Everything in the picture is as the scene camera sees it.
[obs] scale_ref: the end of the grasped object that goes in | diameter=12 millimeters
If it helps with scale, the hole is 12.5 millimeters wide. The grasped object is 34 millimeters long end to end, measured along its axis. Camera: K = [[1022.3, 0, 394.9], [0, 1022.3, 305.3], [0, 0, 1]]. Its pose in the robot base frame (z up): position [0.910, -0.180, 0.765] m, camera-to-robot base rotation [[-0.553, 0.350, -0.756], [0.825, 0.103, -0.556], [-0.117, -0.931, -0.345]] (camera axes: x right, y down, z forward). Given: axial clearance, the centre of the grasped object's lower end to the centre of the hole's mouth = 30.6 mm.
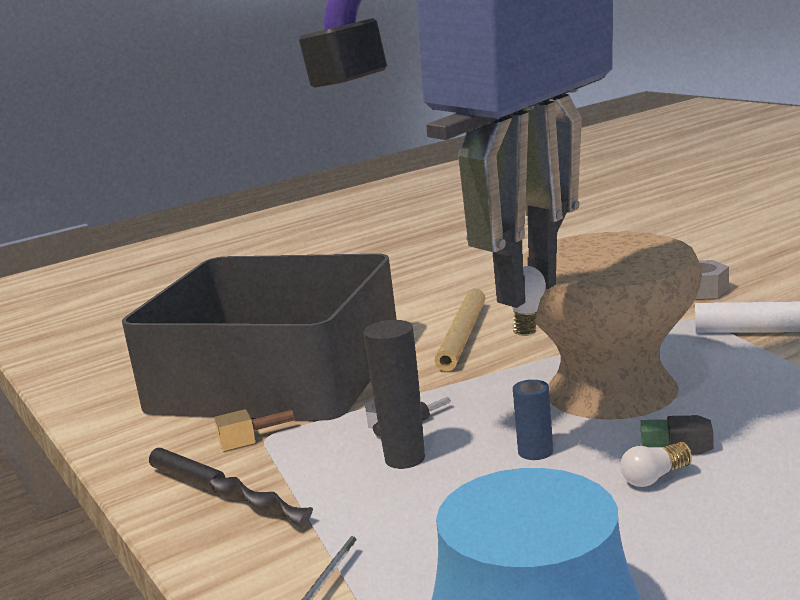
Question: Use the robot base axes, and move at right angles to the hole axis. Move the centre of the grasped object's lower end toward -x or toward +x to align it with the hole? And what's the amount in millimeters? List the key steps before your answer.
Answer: Move to the right ≈ 0.9 mm, along [-0.48, 0.88, 0.00]
Move away from the viewer ≈ 0.0 mm, along [-0.88, -0.48, 0.00]
x: 0.9 × -0.48 + 0.0 × -0.88 = -0.4 mm
Final answer: -x, 0.4 mm
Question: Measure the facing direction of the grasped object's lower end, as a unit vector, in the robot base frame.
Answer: [0.04, -0.09, -1.00]
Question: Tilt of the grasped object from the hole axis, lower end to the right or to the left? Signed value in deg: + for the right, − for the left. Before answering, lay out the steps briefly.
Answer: Lower end at [524, 331]
30 mm back along its center line: [525, 274]
If it were straight, that would be at [519, 275]
The difference has a component of 6.0 px to the right
At about 2.07 px/mm, that's 6.0 / 2.07 = 2.9 mm
Its rear end leans asin(2.9 / 30) = 6° that way, so its lower end points to the left
Final answer: -6
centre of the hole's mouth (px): [530, 387]
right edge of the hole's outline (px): [542, 386]
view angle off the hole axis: 65°
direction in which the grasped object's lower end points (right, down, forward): [0.02, 0.93, 0.36]
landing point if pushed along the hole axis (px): [528, 387]
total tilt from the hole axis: 6°
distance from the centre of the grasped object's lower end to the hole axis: 0.9 mm
